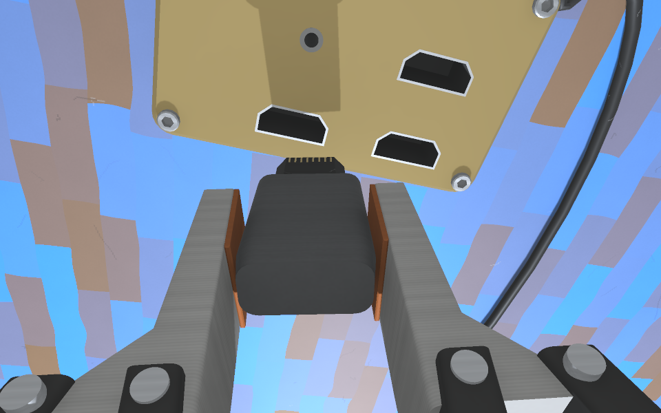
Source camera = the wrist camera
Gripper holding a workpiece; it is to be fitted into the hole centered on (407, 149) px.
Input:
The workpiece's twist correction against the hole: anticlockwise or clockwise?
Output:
The twist correction is clockwise.
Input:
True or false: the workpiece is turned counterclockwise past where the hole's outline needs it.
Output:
True
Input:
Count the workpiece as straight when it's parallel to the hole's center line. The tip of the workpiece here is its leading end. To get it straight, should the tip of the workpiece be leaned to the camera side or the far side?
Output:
Lean it 6° to the camera side.
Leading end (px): x=310, y=169
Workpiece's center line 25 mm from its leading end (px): x=309, y=206
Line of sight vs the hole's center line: 28°
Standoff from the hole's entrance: 10.6 mm
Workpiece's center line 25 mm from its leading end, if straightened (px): x=311, y=216
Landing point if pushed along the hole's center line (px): x=310, y=153
